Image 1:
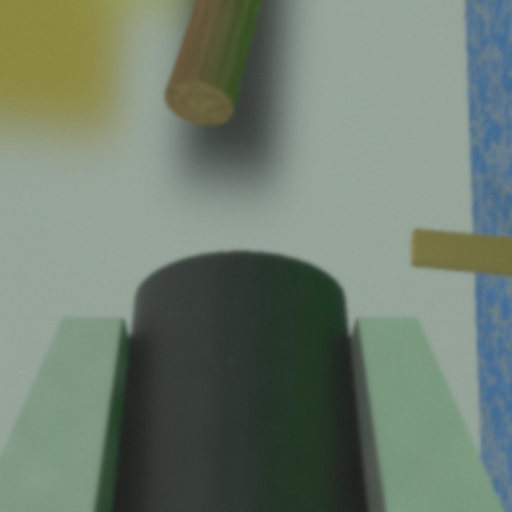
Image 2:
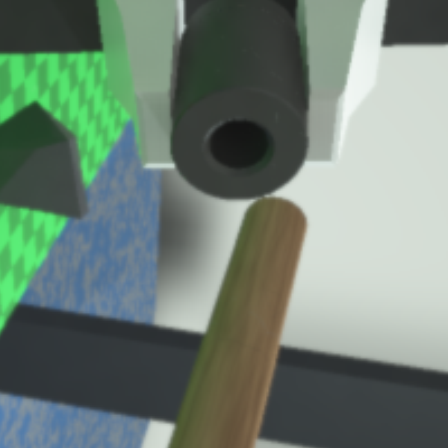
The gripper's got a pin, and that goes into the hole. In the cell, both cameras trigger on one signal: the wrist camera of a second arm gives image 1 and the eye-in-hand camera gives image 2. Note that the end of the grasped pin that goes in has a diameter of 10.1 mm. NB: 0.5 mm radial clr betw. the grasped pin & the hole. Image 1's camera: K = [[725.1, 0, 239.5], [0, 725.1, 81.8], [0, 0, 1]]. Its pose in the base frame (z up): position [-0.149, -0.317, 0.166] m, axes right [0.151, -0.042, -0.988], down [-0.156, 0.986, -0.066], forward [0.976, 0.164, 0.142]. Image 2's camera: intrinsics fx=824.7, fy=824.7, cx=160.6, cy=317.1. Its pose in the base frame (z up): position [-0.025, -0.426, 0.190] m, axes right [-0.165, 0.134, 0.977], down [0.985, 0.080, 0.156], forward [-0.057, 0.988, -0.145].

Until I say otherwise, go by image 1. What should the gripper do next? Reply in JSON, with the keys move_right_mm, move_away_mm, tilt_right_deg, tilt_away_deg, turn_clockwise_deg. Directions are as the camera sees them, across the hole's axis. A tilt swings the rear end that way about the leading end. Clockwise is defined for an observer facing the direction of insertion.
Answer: {"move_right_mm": 6.1, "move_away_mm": 5.3, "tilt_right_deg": -11, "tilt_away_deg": 4, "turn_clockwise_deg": 0}

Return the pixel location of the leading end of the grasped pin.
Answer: [198, 103]

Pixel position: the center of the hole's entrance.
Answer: [240, 301]

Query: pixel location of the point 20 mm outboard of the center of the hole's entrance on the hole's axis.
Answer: [240, 168]

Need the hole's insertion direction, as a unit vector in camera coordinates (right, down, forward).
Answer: [0.00, 0.73, -0.68]

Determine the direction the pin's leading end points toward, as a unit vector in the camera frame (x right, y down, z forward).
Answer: [-0.20, 0.76, -0.62]

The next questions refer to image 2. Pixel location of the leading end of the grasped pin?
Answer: [275, 222]

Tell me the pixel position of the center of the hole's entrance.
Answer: [238, 148]

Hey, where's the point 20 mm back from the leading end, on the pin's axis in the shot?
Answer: [250, 309]

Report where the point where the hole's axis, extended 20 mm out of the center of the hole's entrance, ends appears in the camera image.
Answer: [237, 219]

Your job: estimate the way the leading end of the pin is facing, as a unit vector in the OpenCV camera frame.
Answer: [0.27, -0.68, 0.68]

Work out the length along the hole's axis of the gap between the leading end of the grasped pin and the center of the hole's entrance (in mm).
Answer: 27.1

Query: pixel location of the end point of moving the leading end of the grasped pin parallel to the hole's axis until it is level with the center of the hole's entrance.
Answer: [271, 122]

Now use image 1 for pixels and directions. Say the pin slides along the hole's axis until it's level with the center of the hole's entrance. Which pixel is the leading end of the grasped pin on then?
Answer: [189, 280]

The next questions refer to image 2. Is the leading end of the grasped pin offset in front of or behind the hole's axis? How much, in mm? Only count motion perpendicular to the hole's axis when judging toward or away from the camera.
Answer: 5.4 mm in front

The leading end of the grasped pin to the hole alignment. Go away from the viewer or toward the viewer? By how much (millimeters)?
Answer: 5.4 mm away
